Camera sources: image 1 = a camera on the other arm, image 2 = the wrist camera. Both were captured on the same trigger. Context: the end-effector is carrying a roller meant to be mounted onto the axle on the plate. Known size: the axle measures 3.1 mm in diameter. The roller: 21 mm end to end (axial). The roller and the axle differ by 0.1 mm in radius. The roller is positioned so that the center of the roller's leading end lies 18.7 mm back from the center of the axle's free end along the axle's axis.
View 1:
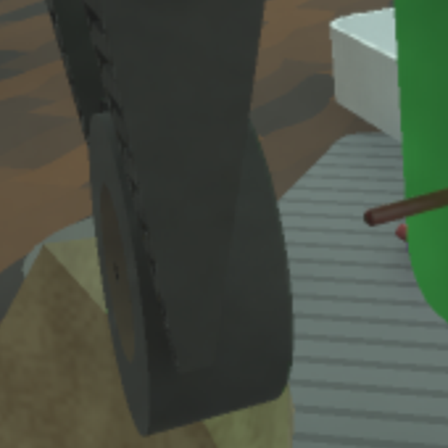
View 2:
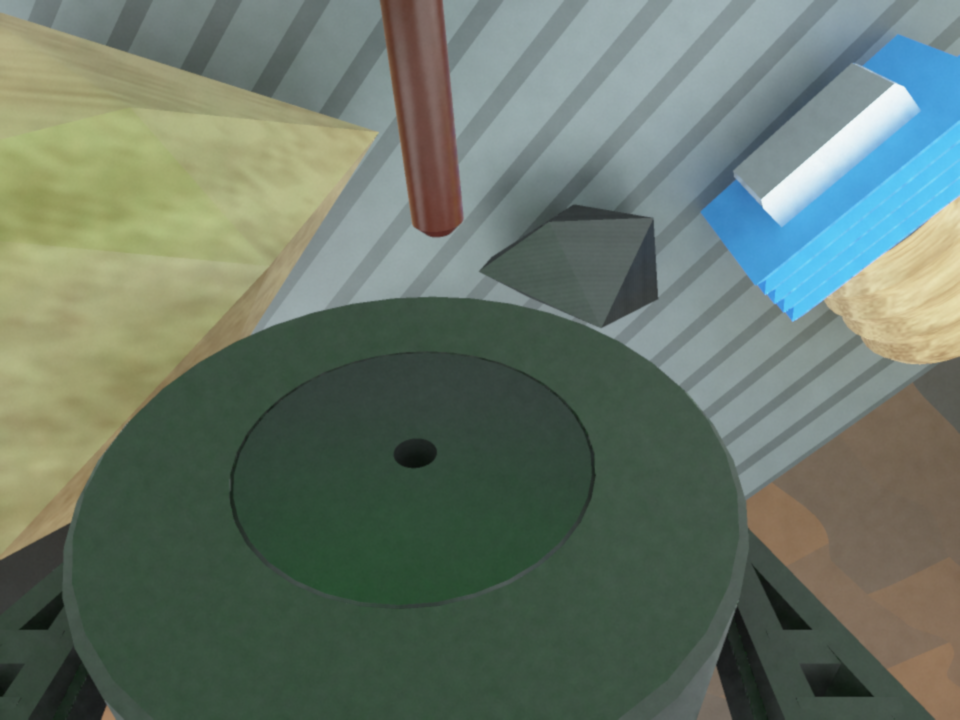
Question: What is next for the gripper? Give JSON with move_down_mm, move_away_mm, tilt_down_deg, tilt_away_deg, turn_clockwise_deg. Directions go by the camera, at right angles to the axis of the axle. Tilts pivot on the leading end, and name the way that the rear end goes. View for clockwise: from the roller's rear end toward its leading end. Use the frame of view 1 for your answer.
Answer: {"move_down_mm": 1.1, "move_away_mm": -3.8, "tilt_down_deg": 3, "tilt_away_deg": -4, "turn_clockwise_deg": 0}
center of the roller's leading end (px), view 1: (250, 242)
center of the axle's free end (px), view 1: (365, 219)
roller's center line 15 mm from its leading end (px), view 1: (155, 263)
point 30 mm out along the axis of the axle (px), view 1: (187, 267)
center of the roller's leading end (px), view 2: (415, 452)
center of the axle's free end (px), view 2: (439, 231)
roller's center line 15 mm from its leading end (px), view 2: (424, 575)
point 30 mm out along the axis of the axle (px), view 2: (477, 547)
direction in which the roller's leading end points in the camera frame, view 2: [0.00, -0.82, -0.58]
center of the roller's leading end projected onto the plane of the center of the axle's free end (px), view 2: (375, 232)
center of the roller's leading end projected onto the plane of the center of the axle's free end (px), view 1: (356, 214)

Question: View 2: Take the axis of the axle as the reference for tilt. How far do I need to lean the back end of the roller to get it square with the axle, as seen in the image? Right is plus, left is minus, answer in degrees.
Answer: 4°

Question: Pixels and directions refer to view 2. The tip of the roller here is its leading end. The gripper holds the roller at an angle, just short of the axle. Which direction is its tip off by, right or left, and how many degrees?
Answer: Right, 4 degrees

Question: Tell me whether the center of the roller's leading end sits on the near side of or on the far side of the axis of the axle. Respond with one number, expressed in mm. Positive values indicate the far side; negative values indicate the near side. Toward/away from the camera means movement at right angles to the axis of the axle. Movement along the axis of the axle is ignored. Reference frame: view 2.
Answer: +1

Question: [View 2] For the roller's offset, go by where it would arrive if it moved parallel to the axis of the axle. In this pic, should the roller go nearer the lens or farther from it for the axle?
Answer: Nearer
